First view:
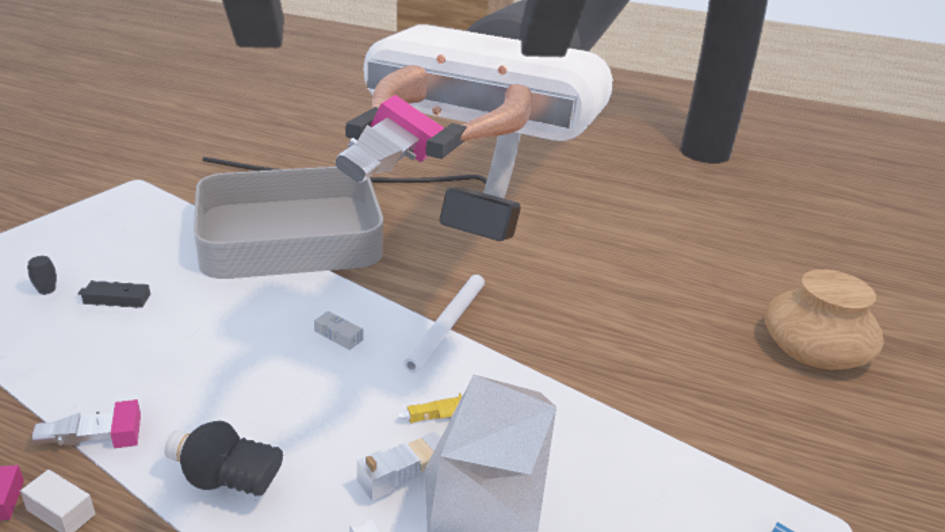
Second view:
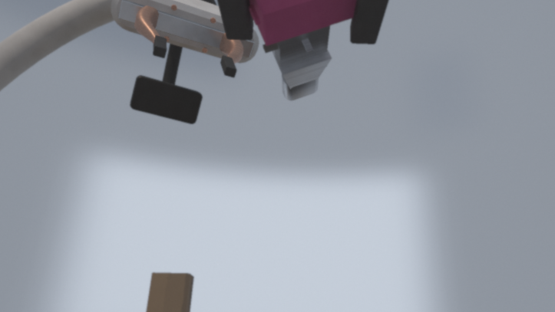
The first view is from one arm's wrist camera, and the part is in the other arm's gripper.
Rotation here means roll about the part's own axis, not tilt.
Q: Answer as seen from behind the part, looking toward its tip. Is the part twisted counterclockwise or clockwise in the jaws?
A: counterclockwise
